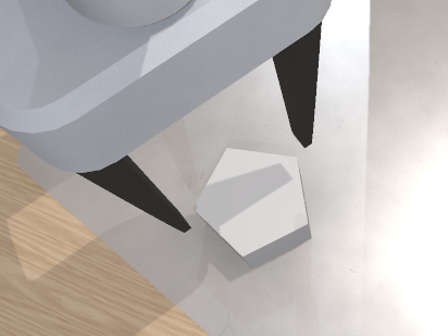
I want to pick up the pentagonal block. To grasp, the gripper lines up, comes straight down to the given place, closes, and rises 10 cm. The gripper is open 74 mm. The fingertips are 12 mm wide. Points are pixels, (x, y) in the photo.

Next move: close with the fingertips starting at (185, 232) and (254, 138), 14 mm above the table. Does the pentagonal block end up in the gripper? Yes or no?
Yes
